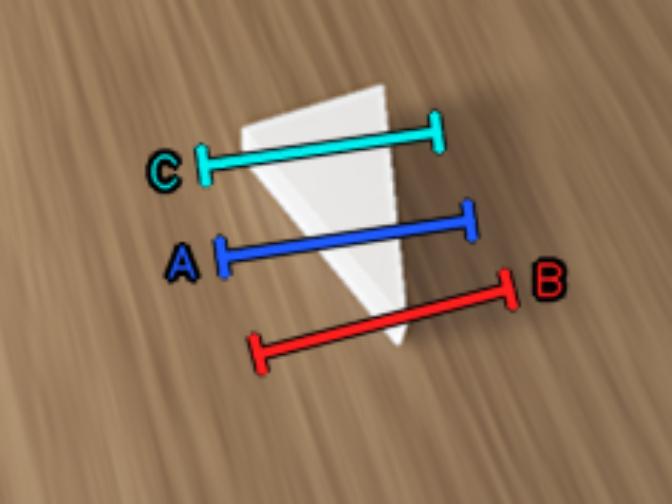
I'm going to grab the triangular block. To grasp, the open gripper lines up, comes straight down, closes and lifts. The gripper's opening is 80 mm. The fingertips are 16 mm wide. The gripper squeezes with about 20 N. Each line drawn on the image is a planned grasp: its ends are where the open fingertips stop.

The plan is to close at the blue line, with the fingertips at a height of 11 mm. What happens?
It's held firmly, and lifts cleanly.
